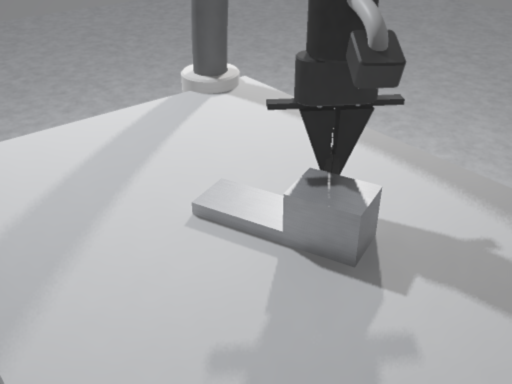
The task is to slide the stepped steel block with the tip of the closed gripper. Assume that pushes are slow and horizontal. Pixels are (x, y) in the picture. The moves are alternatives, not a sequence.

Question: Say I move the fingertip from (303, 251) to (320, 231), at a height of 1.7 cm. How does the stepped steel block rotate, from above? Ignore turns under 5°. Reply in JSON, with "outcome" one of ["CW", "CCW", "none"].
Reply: {"outcome": "CCW"}

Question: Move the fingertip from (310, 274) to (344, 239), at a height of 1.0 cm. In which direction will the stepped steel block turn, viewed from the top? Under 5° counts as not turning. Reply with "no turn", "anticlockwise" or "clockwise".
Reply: anticlockwise

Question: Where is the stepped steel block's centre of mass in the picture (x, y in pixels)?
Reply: (307, 213)

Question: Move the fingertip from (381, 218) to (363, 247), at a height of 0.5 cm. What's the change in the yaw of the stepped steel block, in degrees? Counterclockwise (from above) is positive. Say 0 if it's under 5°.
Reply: -30

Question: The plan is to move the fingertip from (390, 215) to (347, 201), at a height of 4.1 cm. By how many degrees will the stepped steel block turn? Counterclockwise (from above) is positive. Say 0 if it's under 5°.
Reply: 0

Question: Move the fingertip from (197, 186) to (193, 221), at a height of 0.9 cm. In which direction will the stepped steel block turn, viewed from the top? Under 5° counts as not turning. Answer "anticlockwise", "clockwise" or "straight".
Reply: anticlockwise

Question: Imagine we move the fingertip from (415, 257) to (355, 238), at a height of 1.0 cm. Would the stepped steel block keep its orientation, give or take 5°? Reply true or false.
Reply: true
